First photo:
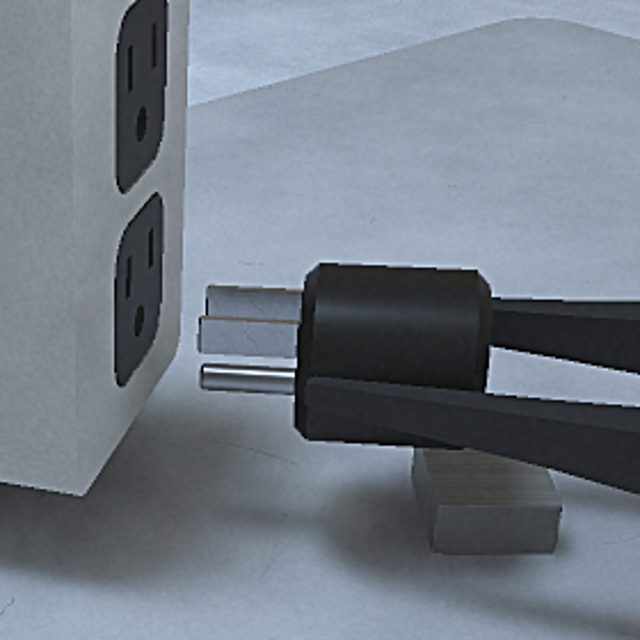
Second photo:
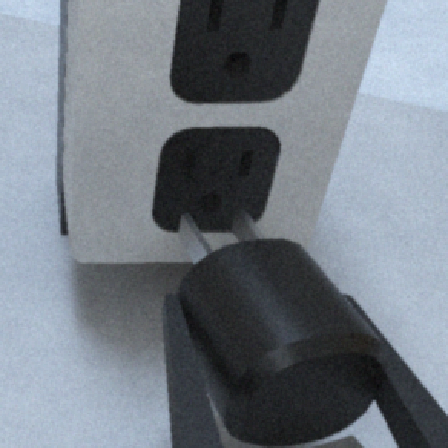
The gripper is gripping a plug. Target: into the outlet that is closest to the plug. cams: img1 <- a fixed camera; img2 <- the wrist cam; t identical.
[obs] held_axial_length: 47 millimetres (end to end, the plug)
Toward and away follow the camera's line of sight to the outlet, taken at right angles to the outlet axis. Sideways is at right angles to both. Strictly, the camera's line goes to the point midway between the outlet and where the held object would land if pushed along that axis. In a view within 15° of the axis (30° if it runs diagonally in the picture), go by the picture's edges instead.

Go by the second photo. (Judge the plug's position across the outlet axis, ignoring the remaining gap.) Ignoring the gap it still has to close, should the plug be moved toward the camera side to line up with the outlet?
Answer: Yes

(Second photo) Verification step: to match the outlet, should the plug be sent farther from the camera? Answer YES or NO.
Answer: NO

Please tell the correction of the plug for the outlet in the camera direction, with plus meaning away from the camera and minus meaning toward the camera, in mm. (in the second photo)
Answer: -4.8 mm

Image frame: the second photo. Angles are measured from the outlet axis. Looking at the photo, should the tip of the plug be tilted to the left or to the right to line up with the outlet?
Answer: To the right.

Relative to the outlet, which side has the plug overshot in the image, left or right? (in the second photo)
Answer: Left

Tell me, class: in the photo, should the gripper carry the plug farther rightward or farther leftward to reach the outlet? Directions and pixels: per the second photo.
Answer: It should carry it farther rightward.
